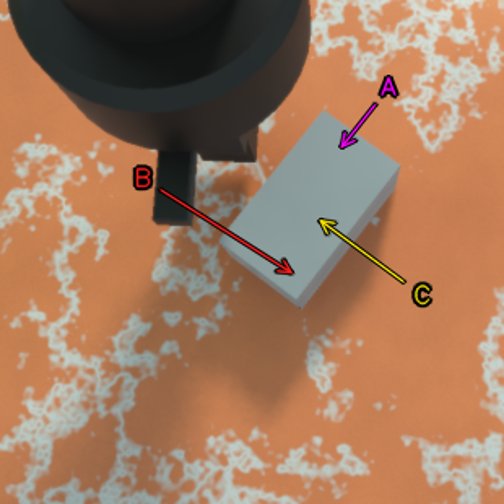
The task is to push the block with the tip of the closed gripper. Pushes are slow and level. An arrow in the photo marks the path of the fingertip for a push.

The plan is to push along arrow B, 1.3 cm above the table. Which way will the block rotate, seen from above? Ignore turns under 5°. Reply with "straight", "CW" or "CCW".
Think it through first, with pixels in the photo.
The push goes from (160, 189) to (291, 272).
In the photo, it goes mostly right.
The center of mass is at (312, 212).
The push's line passes below the center of mass.
Pushing right, below the center of mass, turns it counterclockwise.
Answer: CCW
